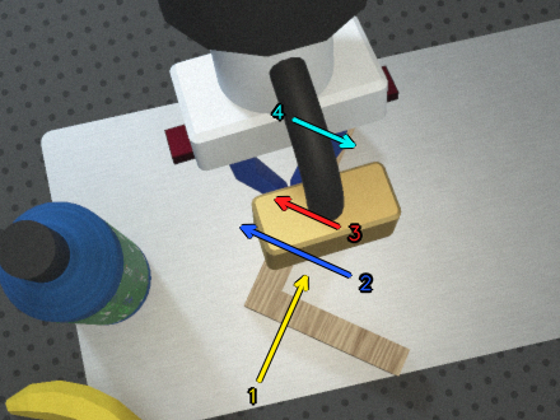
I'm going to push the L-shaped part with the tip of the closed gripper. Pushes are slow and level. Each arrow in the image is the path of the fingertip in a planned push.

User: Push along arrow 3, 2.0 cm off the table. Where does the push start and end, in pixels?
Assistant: From [338, 226] to [277, 199]

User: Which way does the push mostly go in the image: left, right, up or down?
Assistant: left

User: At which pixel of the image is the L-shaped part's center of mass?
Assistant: [315, 257]

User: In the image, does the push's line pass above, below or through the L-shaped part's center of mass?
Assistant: Above it

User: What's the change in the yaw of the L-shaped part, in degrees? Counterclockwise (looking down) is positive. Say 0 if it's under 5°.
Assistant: 21
